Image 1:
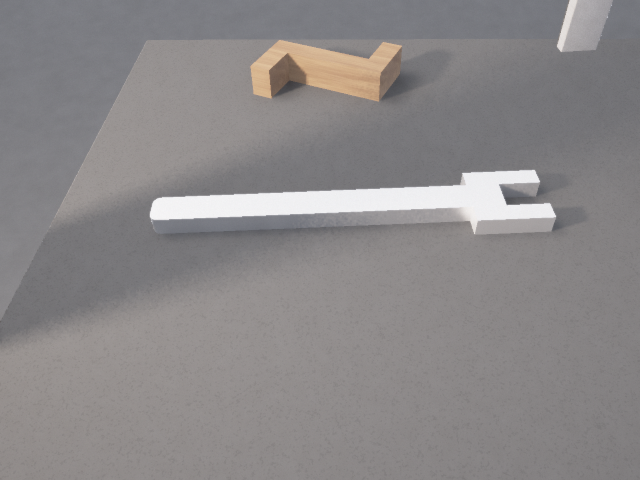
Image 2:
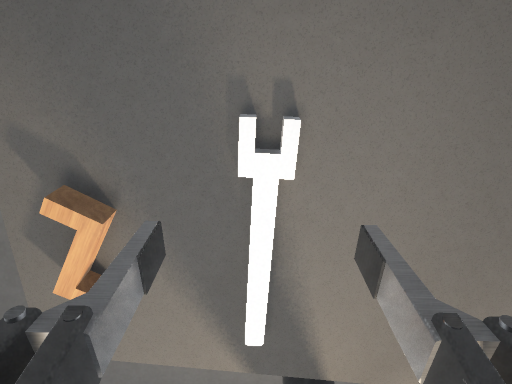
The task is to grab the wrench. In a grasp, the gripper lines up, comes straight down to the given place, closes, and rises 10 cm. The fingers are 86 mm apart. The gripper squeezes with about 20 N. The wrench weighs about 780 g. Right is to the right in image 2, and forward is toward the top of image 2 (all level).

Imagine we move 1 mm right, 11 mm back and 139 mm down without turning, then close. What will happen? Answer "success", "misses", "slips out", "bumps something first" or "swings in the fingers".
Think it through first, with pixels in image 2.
Open fingertips: [212, 160] and [307, 162]
Their height above the table: 6 mm
Way in: clear.
The fingers overlap it by 8 mm from their tips.
Width at the pads: 50 mm
Once gripped, the pads press on it head-on.
Weight: about 780 g
Center of mass: [261, 240], 85 mm horizontally from the middle of where it's gripped
That's more twist than the pads can resist.
Answer: swings in the fingers

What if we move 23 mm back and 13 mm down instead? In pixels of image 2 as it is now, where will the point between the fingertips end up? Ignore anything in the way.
[260, 263]

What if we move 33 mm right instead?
[334, 240]

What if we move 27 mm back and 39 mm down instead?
[259, 240]

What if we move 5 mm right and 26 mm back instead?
[270, 284]

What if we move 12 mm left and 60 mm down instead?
[240, 185]

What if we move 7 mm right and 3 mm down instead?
[274, 237]

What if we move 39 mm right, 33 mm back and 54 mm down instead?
[317, 234]
